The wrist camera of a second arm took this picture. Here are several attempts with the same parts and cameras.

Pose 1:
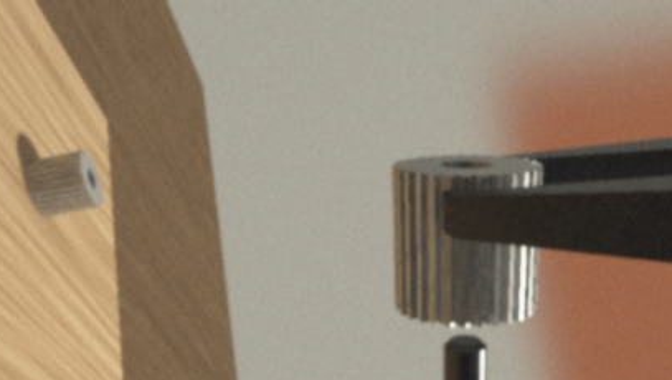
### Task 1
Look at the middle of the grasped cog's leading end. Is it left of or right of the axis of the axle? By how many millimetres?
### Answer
0.0 mm

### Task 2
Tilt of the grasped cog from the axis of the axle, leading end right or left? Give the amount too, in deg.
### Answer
0.0 degrees

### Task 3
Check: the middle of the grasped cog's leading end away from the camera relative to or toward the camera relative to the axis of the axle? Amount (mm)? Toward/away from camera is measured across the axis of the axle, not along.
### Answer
0.0 mm

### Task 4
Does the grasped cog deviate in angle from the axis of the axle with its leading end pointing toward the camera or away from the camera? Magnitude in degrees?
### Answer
0.0 degrees

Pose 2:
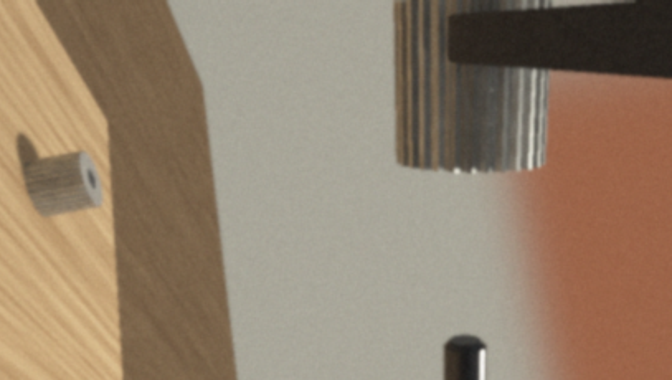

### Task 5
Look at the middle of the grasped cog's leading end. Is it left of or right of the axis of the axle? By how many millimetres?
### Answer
right, 0.5 mm

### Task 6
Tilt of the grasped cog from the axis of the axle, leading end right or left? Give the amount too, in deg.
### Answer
left, 0.1 degrees

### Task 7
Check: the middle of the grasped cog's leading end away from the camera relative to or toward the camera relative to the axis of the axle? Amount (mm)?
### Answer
away, 1.2 mm

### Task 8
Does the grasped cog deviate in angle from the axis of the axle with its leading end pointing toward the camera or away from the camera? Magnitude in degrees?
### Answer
away, 0.1 degrees

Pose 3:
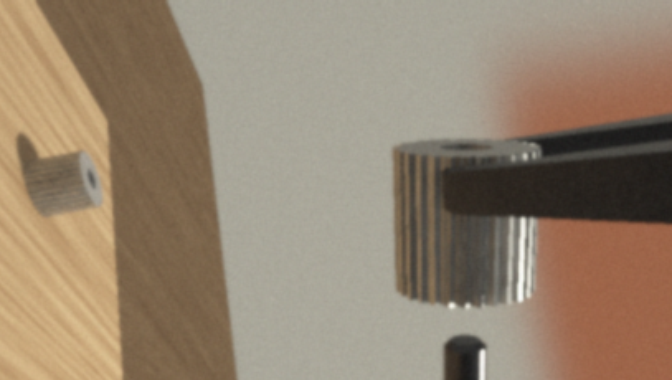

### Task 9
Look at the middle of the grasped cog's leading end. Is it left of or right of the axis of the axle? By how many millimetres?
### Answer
left, 0.1 mm

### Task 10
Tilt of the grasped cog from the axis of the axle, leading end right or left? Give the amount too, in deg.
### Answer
0.0 degrees

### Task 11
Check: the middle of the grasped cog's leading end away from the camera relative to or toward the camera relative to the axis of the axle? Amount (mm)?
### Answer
away, 2.5 mm

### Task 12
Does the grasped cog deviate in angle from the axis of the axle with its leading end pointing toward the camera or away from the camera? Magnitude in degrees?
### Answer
0.0 degrees
